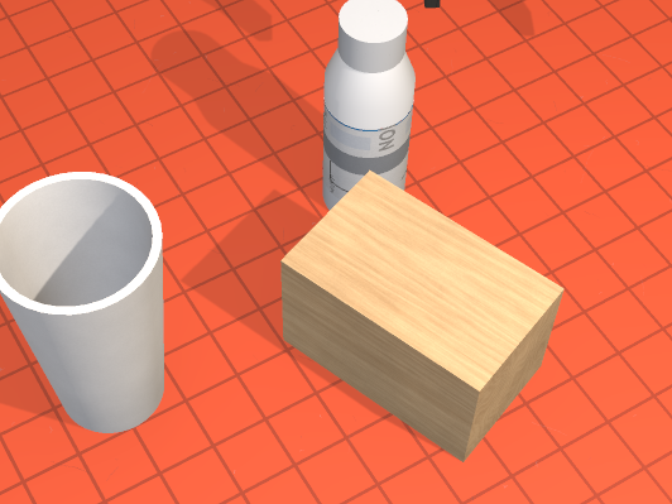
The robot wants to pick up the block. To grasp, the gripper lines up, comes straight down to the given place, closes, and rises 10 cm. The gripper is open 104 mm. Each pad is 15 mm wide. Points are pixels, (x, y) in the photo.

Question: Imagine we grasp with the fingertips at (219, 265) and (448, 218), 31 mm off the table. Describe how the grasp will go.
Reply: It slips out as the fingers close.
